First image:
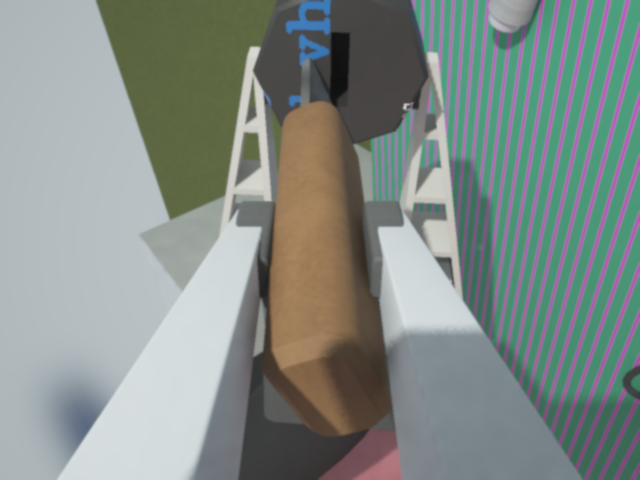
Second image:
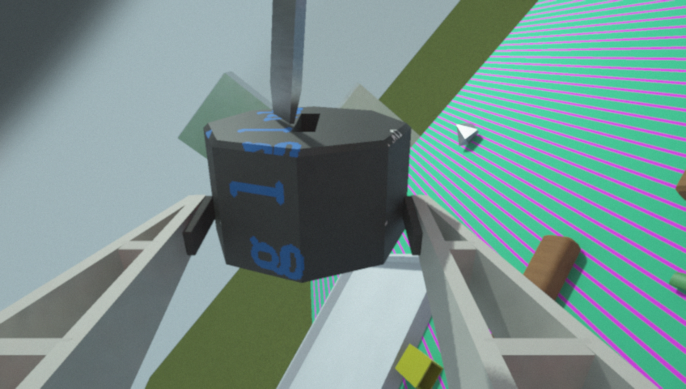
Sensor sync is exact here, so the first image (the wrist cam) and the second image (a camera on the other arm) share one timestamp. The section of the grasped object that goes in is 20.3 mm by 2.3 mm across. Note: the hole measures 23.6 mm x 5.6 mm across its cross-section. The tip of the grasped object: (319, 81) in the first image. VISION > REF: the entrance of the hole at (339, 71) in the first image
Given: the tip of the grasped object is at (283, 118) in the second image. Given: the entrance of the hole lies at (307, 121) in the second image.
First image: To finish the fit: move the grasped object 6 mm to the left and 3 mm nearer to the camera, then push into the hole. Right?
Not yet. That move goes the wrong way. Tilt the grasped object's tail end 5 degrees to the left and 4 degrees further from the camera, pivoting on its leading end. Roll it 23 degrees clockwise, as seen from its tail end. Shift the grasped object 6 mm to the right and 3 mm nearer to the camera. Then guide it straight in.

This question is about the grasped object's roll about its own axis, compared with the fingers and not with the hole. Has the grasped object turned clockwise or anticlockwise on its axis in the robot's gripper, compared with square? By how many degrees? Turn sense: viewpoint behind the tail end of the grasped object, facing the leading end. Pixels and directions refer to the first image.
23 degrees anticlockwise

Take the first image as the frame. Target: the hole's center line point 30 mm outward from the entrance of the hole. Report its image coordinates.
(333, 121)

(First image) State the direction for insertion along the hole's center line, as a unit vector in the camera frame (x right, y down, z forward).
[0.08, -0.67, 0.74]

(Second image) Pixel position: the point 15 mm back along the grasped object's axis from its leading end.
(285, 56)

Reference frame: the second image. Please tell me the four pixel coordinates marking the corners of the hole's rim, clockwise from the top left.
(301, 113), (320, 113), (315, 131), (291, 131)

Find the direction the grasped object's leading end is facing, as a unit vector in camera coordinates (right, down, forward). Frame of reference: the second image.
[-0.09, 0.94, 0.32]

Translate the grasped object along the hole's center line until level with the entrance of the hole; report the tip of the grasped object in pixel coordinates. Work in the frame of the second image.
(283, 123)

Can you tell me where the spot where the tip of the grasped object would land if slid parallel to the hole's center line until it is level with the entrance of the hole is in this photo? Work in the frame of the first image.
(320, 79)
